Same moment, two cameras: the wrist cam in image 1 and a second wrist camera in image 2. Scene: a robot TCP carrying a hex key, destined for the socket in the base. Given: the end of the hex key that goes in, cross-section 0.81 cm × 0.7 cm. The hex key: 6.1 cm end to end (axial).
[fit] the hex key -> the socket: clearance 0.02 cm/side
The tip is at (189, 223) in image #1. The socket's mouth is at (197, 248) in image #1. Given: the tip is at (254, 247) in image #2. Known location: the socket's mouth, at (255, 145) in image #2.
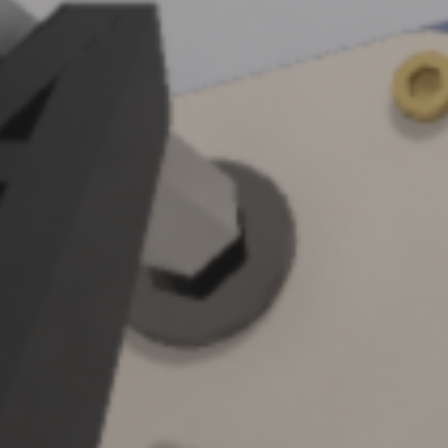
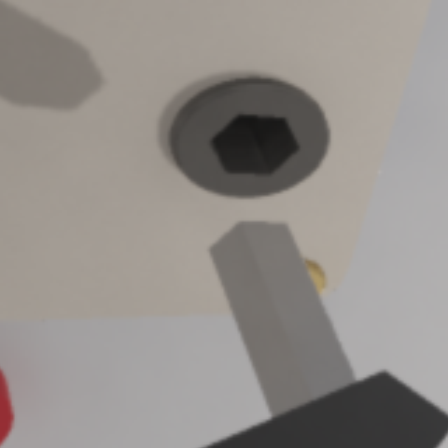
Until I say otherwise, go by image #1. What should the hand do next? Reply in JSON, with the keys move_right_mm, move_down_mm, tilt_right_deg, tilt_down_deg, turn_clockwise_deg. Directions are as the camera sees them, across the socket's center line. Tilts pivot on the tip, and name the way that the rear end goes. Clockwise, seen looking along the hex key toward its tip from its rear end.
{"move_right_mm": -4.0, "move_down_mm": -1.3, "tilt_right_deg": 1, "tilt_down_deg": 0, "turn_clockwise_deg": -1}
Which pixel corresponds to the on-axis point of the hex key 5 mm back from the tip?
(163, 204)
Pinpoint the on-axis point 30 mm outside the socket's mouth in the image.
(35, 131)
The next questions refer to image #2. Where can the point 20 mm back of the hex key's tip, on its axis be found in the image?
(311, 386)
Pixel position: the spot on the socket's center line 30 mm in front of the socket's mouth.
(339, 338)
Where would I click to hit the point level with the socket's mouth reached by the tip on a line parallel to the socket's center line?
(223, 170)
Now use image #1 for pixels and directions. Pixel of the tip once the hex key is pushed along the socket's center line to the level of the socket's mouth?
(244, 264)
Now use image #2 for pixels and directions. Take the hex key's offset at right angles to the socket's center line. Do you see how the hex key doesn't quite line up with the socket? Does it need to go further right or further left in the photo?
It needs to go further right.
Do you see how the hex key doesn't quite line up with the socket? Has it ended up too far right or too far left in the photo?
It's ended up too far left.
